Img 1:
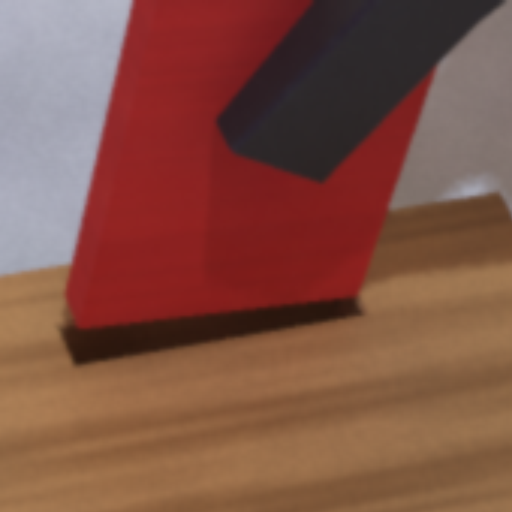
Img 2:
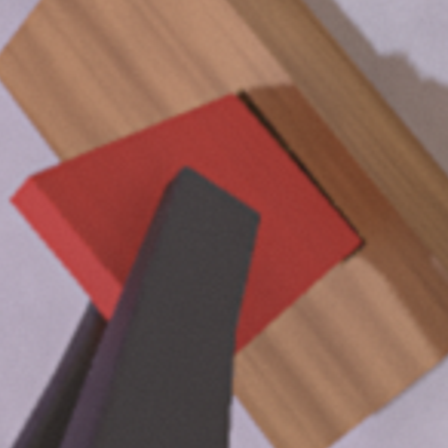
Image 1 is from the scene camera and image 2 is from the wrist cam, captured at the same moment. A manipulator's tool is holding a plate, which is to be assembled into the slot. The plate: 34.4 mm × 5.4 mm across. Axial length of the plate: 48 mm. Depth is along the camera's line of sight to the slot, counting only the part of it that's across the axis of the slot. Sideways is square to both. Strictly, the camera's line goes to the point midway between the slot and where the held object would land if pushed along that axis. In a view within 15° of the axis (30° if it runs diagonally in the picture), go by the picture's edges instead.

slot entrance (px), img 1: (212, 318)
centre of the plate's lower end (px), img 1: (212, 296)
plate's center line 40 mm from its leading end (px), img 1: (292, 19)
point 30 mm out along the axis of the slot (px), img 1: (251, 122)
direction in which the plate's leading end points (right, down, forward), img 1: [-0.12, 0.60, 0.79]
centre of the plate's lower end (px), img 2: (288, 175)
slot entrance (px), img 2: (291, 175)
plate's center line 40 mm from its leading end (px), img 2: (143, 265)
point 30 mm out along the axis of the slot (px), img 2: (183, 225)
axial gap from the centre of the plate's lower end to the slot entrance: 2.5 mm
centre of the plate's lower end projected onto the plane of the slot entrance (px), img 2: (295, 171)
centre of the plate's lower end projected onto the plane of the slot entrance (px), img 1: (209, 312)

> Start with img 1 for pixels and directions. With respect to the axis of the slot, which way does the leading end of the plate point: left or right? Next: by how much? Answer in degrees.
left, 4 degrees

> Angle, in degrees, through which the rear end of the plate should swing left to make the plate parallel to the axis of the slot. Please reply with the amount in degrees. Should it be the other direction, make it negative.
4

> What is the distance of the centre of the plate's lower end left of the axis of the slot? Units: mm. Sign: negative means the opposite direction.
0.5

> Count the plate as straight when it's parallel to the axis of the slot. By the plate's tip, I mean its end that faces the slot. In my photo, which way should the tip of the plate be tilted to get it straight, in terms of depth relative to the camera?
Away from the camera

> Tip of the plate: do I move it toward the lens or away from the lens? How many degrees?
Away from the lens, 2°

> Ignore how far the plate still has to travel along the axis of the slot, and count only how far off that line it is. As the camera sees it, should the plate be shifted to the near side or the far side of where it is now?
the near side

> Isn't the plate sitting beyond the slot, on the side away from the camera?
Yes

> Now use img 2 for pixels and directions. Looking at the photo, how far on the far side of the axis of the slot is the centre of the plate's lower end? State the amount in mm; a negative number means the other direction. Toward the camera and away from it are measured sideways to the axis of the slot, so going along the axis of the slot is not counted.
-1.0

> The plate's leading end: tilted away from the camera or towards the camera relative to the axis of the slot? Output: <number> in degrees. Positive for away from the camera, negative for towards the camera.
1
